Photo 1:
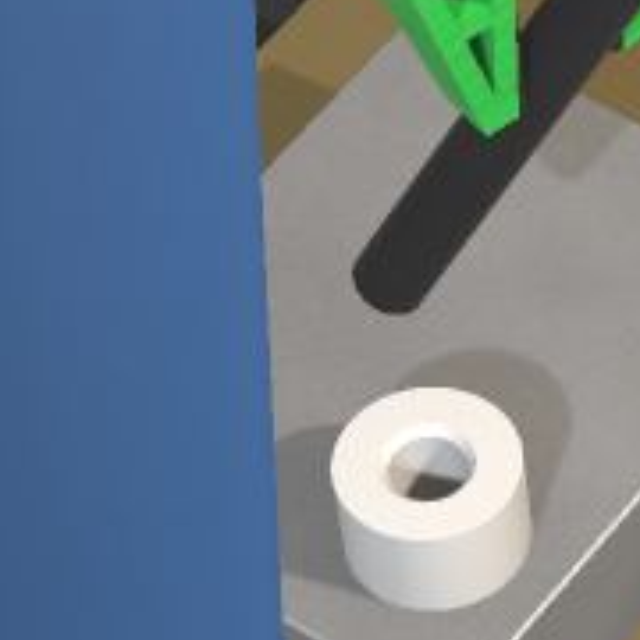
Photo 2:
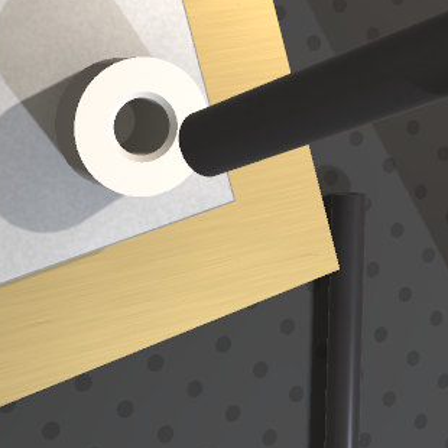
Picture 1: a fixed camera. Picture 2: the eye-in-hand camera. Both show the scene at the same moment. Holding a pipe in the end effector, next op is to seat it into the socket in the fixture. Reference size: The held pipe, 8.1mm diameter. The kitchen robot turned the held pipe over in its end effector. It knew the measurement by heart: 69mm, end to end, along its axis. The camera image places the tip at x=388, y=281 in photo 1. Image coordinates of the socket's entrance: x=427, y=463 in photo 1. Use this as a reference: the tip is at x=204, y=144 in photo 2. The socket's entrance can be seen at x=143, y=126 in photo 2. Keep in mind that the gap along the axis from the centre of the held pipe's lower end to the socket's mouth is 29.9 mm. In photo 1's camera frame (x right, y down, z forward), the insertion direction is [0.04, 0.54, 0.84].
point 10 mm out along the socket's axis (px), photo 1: x=419, y=405
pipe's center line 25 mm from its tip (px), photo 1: x=480, y=155
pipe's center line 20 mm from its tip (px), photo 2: x=324, y=99
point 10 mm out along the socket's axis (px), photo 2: x=164, y=130
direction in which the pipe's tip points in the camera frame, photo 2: [-0.70, 0.29, 0.65]
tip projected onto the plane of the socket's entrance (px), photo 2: x=134, y=131
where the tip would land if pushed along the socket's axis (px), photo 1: x=414, y=457
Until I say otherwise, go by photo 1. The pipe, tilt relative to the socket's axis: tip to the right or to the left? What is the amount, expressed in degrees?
left, 26°
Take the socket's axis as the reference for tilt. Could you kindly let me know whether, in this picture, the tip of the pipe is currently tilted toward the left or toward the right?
The tip is tilted toward the left.
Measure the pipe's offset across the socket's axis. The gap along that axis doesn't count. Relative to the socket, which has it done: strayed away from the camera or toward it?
away
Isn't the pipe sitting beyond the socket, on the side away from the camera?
Yes
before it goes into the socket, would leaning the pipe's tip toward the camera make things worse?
no
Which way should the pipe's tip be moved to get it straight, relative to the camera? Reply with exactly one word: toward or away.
toward
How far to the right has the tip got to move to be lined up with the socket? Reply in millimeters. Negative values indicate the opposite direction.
1.3
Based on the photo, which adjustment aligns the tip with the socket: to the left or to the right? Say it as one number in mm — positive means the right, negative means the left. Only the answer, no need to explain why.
1.3
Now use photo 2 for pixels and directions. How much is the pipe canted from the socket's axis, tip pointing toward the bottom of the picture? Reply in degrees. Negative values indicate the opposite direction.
21
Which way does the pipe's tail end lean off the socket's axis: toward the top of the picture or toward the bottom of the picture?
up
